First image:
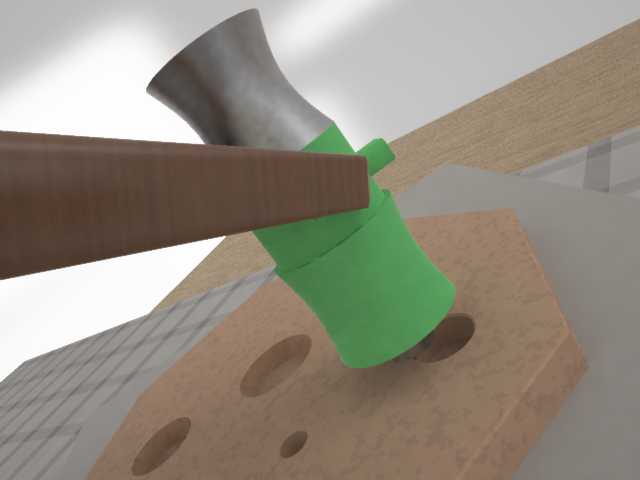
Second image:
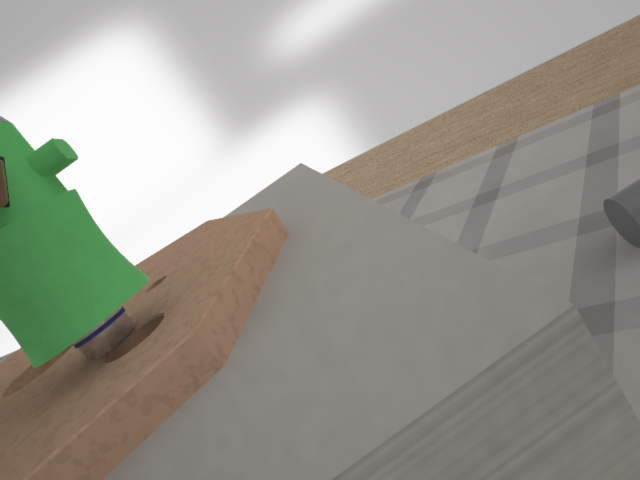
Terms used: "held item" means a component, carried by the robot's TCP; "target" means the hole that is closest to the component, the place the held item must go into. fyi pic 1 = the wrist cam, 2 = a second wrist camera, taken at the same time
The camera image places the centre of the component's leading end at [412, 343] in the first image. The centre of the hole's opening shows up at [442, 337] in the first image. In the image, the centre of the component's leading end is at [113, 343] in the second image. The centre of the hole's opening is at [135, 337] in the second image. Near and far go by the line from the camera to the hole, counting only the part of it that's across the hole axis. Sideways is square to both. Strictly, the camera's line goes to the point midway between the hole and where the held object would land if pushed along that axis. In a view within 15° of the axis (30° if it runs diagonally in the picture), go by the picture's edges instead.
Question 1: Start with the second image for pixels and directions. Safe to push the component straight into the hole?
Not yet. Tilt the component's tail end 4.3° towards the camera, pivoting on its tip. Shift the component 3 mm right and 5 mm towards the camera. Then guide it straight in.
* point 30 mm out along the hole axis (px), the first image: [348, 194]
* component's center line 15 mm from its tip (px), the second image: [56, 277]
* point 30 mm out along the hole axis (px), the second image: [10, 194]
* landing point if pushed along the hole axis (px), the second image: [115, 345]
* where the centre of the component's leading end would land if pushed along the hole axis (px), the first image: [413, 345]
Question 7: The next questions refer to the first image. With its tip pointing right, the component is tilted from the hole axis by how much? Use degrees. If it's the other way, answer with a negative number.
1.4
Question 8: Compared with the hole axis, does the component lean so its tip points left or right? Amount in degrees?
right, 1.4°
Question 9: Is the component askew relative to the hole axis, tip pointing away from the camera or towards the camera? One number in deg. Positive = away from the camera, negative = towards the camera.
-4.1
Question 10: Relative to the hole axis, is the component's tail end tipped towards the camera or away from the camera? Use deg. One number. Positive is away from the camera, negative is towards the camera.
4.1
